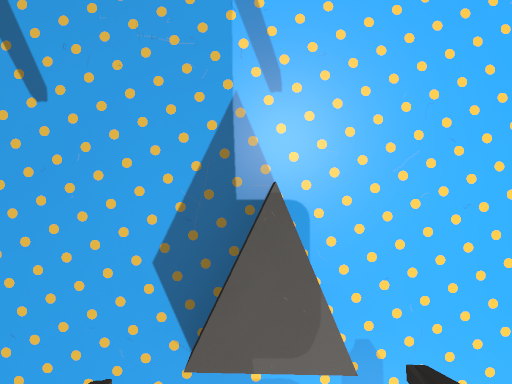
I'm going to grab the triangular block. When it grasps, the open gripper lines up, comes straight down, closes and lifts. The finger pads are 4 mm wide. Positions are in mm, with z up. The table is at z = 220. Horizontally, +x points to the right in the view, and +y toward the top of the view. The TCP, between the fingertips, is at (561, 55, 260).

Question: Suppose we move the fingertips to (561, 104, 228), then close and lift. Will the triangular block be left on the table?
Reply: No.

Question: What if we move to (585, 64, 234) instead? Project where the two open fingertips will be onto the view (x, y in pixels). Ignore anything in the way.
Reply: (216, 319) and (448, 308)

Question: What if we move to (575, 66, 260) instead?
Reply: (170, 343) and (462, 329)
